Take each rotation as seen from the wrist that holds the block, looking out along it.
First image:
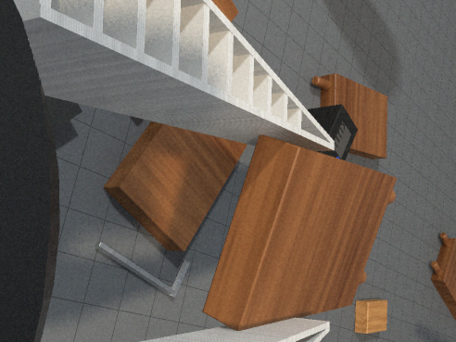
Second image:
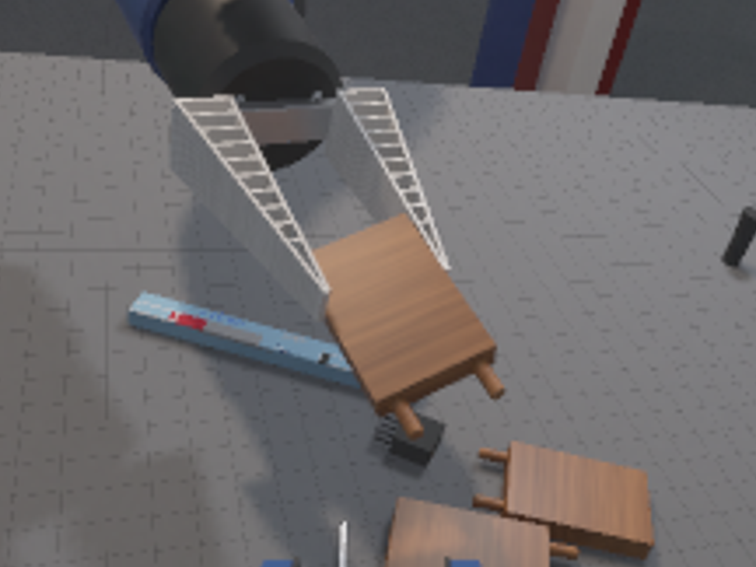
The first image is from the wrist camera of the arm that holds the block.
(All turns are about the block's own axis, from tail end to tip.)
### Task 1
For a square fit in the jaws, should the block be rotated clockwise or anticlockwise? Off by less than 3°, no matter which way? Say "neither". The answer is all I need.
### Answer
Anticlockwise
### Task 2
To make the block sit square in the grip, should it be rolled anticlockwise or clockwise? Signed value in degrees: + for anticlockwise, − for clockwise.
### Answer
19.3
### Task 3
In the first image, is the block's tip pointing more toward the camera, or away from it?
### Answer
Away
